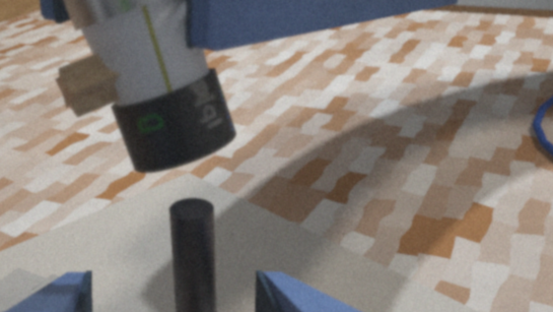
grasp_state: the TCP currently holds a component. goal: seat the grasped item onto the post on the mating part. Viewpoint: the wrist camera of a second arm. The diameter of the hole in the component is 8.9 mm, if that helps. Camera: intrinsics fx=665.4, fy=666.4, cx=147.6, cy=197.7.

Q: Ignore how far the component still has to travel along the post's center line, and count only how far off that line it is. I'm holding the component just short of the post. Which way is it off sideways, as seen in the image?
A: Left.
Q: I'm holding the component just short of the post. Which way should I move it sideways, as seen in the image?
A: Right.
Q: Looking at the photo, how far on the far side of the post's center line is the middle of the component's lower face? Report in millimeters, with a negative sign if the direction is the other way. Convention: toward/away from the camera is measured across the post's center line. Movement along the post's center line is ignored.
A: -4
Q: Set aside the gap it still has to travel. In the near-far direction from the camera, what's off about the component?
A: It's too near the camera.
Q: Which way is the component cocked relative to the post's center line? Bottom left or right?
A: right
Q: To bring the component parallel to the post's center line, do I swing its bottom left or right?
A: left
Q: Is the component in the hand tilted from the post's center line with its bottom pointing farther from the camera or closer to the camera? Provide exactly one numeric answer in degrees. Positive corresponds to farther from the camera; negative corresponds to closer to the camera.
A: -11.2
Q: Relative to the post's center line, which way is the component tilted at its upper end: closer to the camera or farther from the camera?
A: farther
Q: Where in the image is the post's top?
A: (191, 208)
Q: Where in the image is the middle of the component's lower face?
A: (185, 152)
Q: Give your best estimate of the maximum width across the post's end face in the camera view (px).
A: 45
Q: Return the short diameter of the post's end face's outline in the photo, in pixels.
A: 22
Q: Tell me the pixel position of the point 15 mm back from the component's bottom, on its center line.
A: (155, 66)
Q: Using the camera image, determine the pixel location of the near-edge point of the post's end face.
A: (192, 219)
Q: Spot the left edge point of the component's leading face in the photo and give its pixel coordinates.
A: (134, 169)
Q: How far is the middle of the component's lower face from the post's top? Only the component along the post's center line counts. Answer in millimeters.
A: 13 mm
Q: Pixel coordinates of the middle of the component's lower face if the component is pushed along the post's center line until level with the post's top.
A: (188, 219)
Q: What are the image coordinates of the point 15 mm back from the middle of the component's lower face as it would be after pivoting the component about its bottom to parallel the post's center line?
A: (181, 64)
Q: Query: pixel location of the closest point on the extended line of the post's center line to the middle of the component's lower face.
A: (188, 142)
